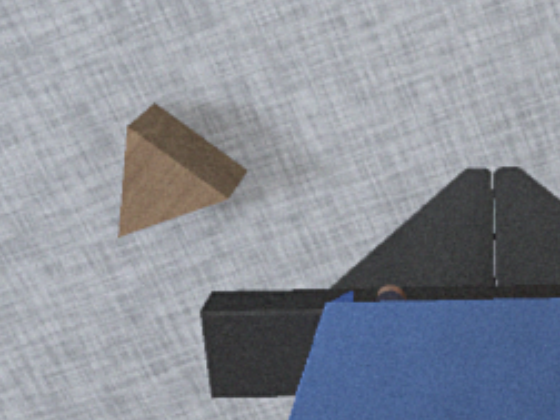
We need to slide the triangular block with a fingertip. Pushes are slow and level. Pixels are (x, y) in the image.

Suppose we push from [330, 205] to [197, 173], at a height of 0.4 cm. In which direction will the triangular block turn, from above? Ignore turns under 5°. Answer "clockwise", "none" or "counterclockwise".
counterclockwise
